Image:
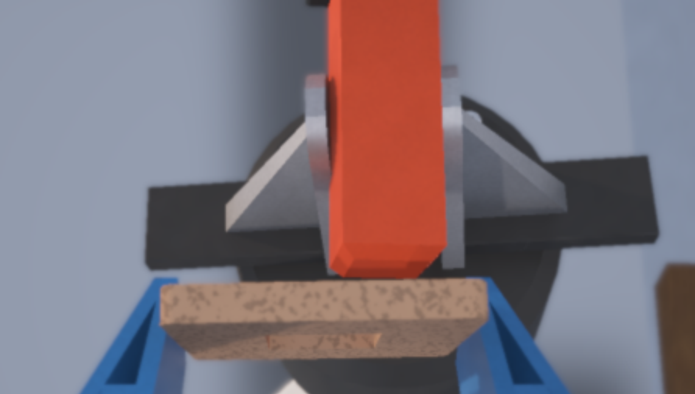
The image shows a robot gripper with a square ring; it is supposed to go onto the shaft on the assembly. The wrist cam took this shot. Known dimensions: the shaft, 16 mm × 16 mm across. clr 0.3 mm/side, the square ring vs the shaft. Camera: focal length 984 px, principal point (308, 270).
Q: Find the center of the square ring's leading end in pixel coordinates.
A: (321, 308)
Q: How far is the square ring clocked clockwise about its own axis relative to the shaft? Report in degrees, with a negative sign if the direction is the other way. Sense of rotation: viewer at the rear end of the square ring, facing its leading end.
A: -6
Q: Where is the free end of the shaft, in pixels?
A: (386, 269)
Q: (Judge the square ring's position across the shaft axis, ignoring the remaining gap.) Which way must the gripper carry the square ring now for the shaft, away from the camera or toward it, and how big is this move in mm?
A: Away from the camera, 5.8 mm.
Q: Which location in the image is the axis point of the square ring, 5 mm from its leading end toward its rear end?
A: (322, 340)
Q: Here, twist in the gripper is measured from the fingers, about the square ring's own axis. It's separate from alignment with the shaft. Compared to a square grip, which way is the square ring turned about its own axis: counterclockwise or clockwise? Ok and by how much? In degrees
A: 0°
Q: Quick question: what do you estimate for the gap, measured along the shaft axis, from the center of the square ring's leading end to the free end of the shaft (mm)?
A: 7.3
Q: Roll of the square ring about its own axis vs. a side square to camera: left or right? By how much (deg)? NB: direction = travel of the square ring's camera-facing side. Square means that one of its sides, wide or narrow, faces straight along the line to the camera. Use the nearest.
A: 1° right
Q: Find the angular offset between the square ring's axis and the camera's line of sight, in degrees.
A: 81
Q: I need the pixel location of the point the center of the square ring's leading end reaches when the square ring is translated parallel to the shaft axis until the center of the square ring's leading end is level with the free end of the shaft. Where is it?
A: (321, 261)
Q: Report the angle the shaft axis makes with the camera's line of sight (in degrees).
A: 76
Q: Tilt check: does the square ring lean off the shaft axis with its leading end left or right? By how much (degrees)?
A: 1° left
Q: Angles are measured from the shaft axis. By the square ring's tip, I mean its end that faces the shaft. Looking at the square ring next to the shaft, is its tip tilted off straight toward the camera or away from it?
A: Its tip is tilted off toward the camera.
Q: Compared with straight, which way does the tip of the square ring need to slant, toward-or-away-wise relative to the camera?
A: Away from the camera
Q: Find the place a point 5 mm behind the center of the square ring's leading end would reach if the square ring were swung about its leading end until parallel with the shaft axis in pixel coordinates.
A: (321, 340)
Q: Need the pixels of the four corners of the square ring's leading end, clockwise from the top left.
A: (158, 283), (489, 277), (444, 326), (195, 330)
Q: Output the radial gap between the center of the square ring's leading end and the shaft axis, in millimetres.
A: 11.6
